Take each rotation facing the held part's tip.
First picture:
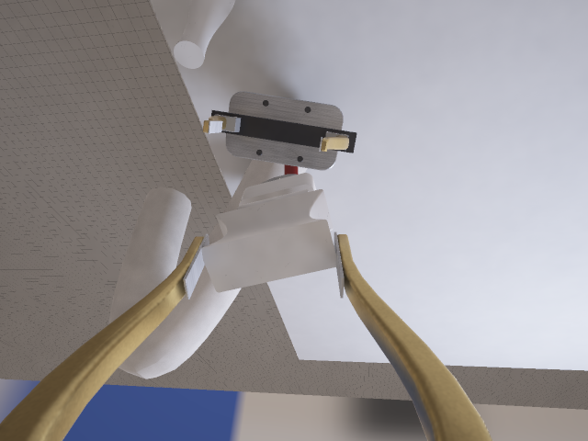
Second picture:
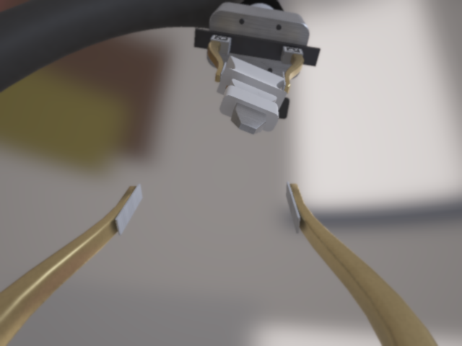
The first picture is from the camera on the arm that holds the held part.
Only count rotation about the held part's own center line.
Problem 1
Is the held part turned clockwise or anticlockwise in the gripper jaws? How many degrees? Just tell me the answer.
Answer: 13 degrees clockwise

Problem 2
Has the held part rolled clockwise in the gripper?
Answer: yes
